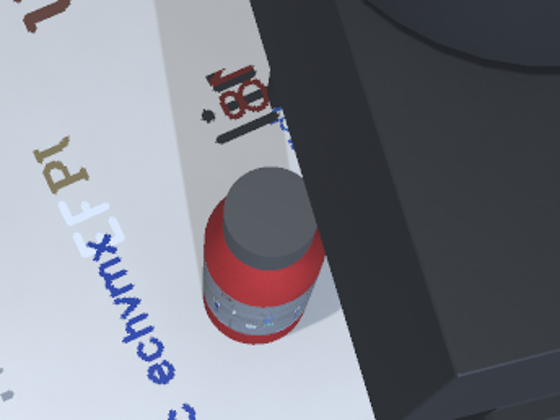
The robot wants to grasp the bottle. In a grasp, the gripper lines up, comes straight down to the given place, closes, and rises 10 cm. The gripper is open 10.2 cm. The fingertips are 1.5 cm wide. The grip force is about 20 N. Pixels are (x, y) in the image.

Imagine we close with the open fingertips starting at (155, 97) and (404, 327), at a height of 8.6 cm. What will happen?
It's held firmly, and lifts cleanly.
